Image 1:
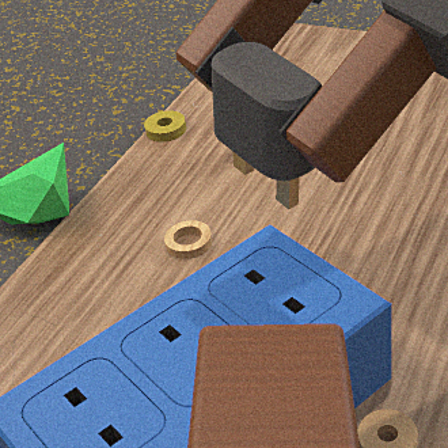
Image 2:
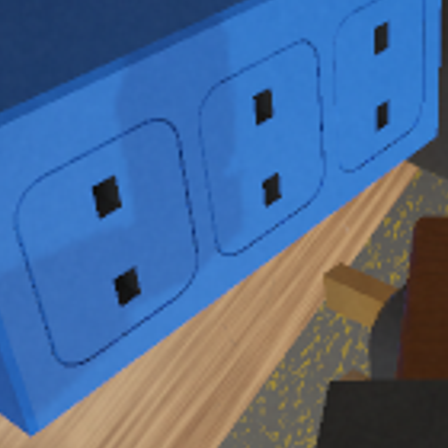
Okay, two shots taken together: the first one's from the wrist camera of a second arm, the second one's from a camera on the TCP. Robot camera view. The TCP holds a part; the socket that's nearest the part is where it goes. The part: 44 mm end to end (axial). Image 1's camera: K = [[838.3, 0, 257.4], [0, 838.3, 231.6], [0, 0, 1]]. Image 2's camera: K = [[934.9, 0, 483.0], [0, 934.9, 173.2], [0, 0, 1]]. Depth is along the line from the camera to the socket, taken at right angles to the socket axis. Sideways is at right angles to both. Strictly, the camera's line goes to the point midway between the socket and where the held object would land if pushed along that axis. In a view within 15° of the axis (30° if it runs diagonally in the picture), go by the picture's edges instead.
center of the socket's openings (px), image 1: (273,290)
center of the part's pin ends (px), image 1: (264,185)
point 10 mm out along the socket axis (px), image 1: (271,271)
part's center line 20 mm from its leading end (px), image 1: (265,136)
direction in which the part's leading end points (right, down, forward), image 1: [0.00, 0.73, 0.69]
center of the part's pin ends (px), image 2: (338,337)
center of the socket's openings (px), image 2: (117,243)
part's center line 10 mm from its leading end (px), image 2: (384,361)
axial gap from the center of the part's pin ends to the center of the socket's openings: 52.8 mm
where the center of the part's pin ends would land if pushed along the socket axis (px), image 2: (121,217)
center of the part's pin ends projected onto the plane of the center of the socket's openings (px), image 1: (278,300)

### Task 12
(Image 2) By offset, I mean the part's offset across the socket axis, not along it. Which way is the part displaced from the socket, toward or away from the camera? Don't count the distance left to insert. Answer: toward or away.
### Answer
toward

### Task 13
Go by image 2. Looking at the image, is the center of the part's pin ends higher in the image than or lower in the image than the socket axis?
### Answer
higher

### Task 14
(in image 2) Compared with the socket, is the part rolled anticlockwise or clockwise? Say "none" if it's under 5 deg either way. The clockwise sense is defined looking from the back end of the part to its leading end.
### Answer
none

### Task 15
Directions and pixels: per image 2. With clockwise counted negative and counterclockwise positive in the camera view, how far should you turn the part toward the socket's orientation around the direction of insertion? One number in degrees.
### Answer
+1.8°

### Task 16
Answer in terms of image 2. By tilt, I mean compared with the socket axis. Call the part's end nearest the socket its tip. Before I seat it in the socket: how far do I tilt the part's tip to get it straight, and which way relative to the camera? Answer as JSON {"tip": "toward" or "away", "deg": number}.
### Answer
{"tip": "toward", "deg": 6.6}

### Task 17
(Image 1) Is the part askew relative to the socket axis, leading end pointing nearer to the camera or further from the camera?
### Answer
further

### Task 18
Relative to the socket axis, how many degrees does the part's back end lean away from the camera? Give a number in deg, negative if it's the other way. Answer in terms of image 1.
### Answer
-3.7

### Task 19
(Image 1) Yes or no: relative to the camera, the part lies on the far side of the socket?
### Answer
No

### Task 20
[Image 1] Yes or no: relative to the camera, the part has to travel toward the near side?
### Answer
No
